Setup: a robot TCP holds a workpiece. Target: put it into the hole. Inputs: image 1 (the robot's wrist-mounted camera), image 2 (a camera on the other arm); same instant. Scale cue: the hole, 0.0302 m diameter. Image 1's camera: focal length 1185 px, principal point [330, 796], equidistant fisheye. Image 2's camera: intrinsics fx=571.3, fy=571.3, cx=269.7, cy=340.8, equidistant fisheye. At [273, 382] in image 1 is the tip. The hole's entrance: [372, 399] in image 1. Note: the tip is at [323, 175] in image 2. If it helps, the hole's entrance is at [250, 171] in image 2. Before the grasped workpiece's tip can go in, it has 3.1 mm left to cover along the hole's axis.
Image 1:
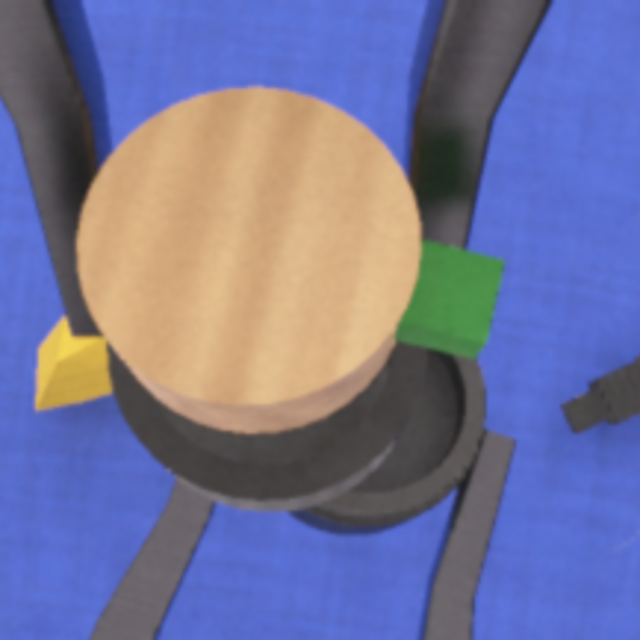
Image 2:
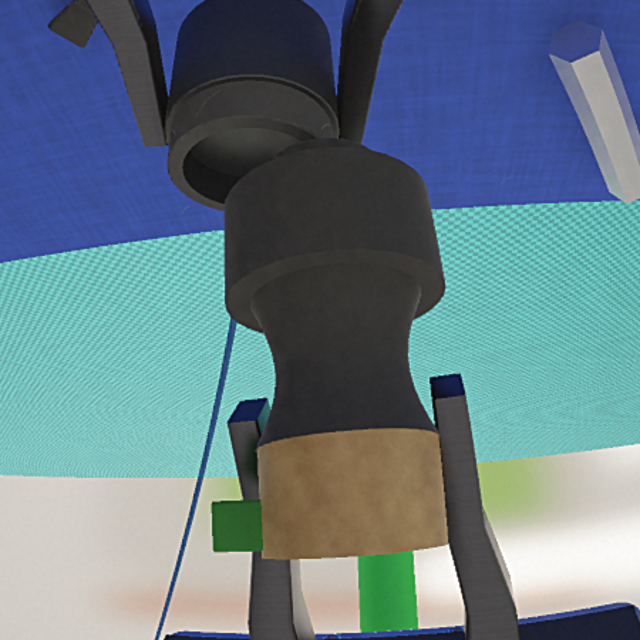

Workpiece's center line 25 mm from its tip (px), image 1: [267, 350]
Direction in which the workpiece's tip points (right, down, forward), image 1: [-0.02, -0.17, 0.99]
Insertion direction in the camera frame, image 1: [-0.06, -0.17, 0.98]
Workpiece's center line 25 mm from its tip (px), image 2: [334, 280]
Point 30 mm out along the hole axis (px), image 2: [248, 295]
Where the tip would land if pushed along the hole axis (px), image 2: [322, 164]
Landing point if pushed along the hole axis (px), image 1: [273, 386]

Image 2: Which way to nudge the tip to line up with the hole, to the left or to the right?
Left

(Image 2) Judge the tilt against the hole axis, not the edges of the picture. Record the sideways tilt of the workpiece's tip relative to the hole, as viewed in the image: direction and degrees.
Left, 2°

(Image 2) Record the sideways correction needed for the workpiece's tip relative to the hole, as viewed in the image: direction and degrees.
Right, 2°

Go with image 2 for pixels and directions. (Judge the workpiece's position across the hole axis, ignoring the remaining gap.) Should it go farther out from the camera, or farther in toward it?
Farther out from the camera, 2.3 mm.

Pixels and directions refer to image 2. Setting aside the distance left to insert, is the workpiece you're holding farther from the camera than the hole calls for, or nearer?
Nearer

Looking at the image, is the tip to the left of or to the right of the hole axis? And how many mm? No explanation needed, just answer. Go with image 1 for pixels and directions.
15.7 mm left

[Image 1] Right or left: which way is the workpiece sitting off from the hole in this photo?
left
